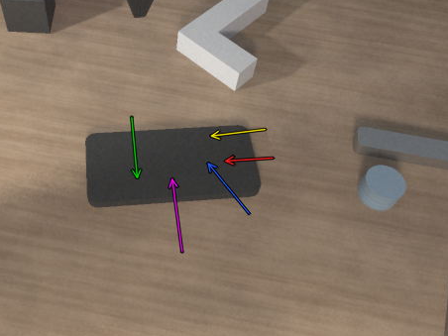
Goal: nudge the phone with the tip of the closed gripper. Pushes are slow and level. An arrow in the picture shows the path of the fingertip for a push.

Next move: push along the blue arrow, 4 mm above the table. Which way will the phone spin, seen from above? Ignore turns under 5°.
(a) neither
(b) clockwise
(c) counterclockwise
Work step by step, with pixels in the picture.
The push goes from (249, 213) to (208, 163).
In the picture, it goes mostly up.
The center of mass is at (171, 164).
The push's line passes right of the center of mass.
Pushing up, right of the center of mass, turns it counterclockwise.
Answer: c
